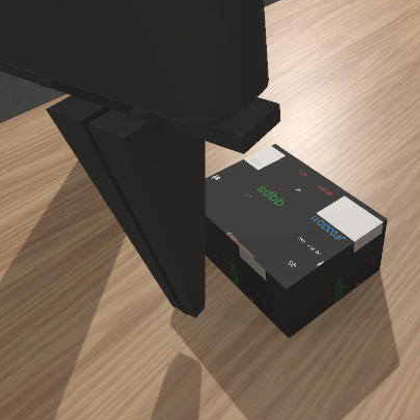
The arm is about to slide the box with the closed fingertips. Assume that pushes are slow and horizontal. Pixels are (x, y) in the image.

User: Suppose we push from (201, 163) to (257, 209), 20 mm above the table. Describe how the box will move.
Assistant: It slides along with almost no turn.
